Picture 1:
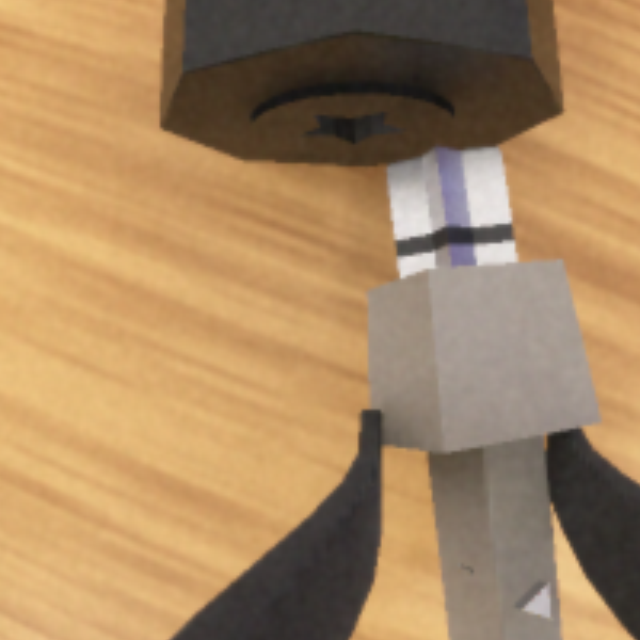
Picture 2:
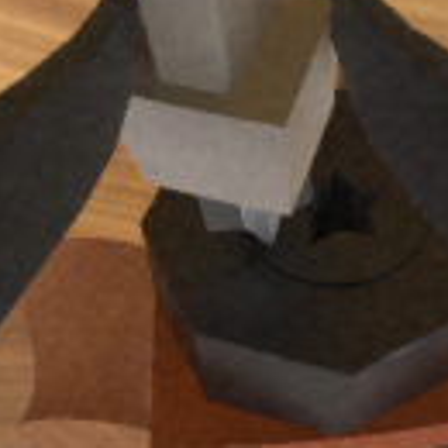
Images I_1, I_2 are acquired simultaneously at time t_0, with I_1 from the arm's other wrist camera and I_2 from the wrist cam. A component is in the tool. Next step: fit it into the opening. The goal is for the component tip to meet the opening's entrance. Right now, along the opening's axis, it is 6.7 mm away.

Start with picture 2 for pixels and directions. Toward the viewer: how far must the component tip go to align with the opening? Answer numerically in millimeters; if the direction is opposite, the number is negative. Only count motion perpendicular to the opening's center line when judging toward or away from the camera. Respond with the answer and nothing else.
-4.3

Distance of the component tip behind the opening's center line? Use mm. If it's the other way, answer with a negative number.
-4.3

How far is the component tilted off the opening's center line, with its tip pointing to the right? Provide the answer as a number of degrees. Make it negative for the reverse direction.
5

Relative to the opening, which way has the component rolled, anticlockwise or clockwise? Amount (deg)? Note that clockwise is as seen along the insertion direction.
22° clockwise

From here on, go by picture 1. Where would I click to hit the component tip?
(445, 159)

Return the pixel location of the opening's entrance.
(352, 128)

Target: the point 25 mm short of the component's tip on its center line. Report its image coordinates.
(465, 310)

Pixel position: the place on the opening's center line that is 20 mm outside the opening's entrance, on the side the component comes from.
(356, 244)

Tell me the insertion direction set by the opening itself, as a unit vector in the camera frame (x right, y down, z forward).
[-0.04, -1.00, 0.02]

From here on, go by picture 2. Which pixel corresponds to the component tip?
(255, 205)

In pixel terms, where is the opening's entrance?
(338, 206)

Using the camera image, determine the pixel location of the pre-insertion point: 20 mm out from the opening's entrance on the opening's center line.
(343, 144)

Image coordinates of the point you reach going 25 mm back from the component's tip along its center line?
(238, 122)

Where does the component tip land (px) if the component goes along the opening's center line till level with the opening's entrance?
(256, 224)

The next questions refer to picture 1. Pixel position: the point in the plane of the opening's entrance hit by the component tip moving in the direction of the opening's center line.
(443, 120)
